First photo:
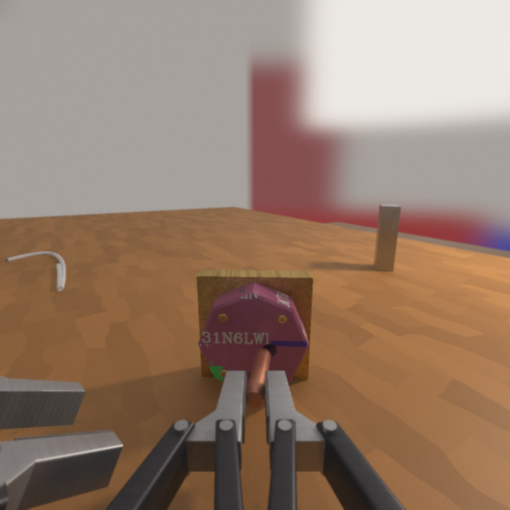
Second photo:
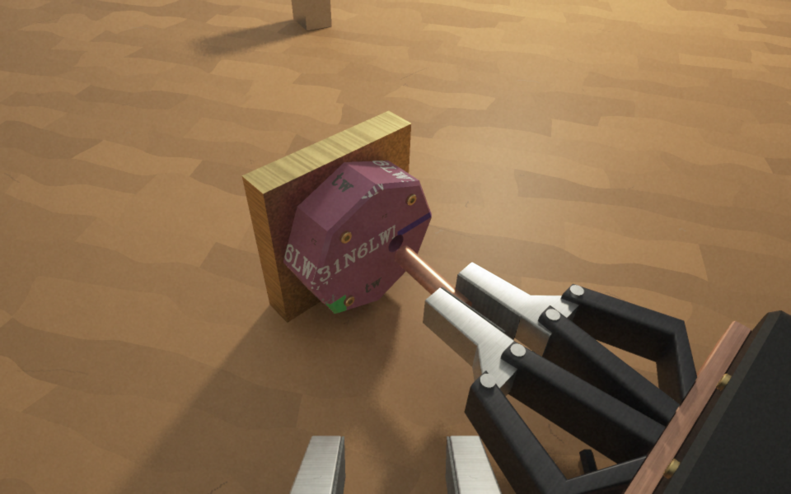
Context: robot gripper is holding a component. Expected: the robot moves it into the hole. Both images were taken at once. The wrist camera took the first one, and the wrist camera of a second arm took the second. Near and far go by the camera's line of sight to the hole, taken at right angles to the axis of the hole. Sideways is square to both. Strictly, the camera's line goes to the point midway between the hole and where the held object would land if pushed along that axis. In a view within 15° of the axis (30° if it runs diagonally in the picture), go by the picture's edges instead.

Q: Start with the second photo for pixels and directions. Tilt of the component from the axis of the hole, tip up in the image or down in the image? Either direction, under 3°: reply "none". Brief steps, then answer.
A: Tip at (402, 253)
20 mm back along its center line: (435, 284)
If it were straight, that would be at (439, 282)
The difference has a component of 3.8 px down in the image
At about 2.7 px/mm, that's 3.8 / 2.7 = 1.4 mm
Its tail end leans asin(1.4 / 20) = 4° that way, so its tip points up in the image
So: up

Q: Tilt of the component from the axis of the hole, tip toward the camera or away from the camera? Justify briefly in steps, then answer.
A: If it were straight, the component would be seen about 60° from end-on
It's seen about 56° from end-on
Its tail end leans 60 - 56 = 4° toward the camera, so its tip points away from the camera
So: away

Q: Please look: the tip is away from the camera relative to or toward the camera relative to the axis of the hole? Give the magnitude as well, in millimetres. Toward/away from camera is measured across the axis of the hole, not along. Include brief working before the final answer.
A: The second photo: tip at (402, 253), hole at (395, 243)
The first photo: tip at (263, 355), hole at (269, 350)
Let g be the gap along the axis, d the offset away from the second photo's camera, and s the offset downward in the second photo
s ≈ 1.8 mm
In the second photo it looks 4.3 mm out along the axis: 0.85 g + 0.52 d = 4.3
In the first photo it looks -3.1 mm across the axis (right is positive): 0.59 d - 0.81 s = -3.1
Solving: g = 6.8 mm, d = -2.8 mm
So: 2.8 mm toward
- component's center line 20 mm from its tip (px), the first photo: (258, 378)
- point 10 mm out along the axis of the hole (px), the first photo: (269, 360)
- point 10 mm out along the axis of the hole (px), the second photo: (413, 256)
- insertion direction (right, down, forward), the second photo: [-0.68, -0.52, 0.52]
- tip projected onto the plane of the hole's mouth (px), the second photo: (390, 245)
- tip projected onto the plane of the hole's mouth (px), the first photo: (263, 348)

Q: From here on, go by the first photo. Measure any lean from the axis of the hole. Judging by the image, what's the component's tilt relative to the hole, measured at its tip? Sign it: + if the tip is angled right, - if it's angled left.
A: 5°
